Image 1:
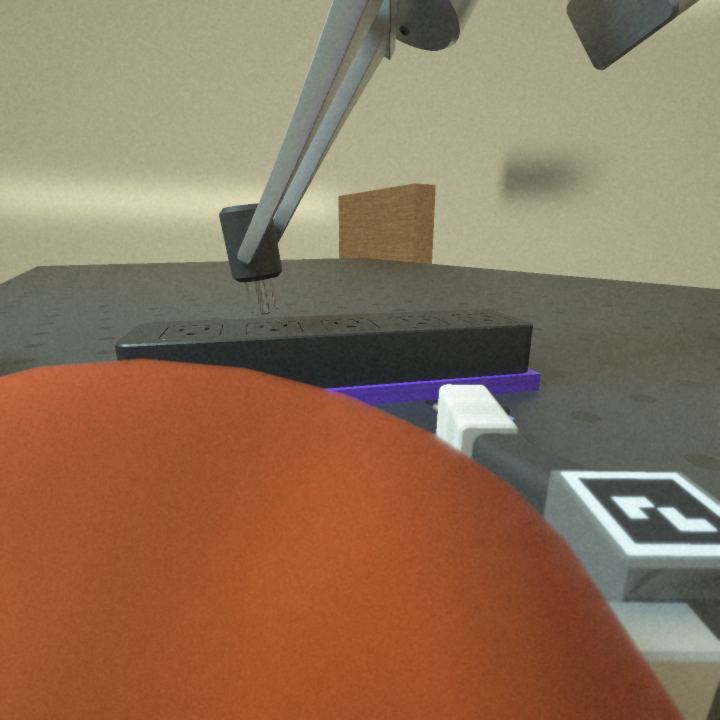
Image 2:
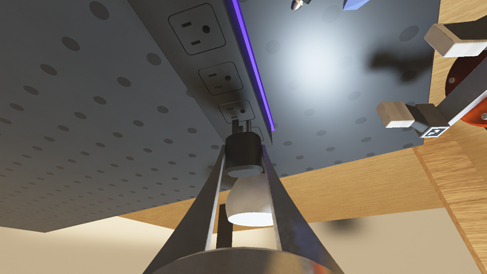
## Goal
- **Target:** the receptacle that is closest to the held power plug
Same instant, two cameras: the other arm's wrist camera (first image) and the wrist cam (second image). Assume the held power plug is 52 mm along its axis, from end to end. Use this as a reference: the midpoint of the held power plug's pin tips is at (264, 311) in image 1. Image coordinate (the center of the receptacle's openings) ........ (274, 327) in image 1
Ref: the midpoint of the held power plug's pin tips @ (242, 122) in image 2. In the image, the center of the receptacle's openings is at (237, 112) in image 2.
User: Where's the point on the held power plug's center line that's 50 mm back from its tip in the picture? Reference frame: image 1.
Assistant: (244, 210)
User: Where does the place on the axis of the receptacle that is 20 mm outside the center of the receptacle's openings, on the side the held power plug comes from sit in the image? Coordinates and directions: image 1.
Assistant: (272, 290)
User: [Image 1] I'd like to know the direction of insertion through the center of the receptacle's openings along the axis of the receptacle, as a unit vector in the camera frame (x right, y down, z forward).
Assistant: [0.00, 0.96, 0.28]
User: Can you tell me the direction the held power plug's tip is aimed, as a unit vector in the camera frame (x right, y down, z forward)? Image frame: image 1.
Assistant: [0.13, 0.94, 0.31]
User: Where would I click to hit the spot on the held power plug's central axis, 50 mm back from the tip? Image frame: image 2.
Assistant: (244, 171)
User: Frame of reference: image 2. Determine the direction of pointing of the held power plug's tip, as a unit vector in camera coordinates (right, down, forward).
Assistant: [-0.03, -0.88, 0.47]
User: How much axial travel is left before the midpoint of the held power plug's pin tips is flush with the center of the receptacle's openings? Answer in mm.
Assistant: 10 mm
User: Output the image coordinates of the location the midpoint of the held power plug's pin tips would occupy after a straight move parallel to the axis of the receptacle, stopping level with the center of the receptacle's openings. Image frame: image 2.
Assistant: (242, 114)
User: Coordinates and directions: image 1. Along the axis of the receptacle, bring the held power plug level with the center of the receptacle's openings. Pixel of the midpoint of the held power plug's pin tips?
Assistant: (266, 330)
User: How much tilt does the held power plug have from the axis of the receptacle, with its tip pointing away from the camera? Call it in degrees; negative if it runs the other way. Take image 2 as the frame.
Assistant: -7
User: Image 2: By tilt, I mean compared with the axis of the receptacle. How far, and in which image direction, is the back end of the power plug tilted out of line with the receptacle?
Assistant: 3° to the right
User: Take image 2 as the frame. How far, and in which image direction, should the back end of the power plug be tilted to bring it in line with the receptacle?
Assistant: 3° to the left
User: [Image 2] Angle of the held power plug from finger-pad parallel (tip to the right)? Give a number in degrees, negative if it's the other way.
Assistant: -1
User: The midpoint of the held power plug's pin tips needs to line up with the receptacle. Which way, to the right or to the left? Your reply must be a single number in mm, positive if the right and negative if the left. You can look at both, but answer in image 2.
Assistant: -6
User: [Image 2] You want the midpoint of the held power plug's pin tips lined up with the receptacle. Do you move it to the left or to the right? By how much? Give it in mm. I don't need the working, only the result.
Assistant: Left, 6 mm
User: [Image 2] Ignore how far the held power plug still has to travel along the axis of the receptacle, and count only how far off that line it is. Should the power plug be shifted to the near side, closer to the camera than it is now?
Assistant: Yes
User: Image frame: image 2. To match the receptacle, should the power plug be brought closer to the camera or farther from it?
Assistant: Closer
